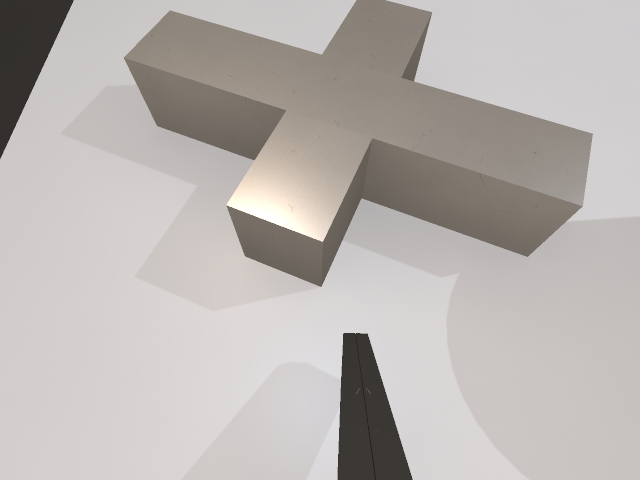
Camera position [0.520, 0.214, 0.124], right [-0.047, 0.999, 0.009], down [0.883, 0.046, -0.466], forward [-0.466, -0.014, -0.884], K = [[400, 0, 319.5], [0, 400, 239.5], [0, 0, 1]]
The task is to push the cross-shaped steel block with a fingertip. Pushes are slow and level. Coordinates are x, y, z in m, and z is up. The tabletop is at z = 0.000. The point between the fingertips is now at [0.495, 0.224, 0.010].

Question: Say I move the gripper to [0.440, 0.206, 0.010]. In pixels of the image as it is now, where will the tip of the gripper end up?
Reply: [303, 188]

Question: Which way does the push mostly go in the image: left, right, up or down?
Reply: up

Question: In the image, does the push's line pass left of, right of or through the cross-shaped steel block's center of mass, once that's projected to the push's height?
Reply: Left of it

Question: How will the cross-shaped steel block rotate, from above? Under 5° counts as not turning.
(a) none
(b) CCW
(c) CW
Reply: c

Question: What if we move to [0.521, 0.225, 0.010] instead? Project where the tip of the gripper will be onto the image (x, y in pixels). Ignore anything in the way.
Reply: [360, 461]

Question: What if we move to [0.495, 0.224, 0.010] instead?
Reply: [355, 354]
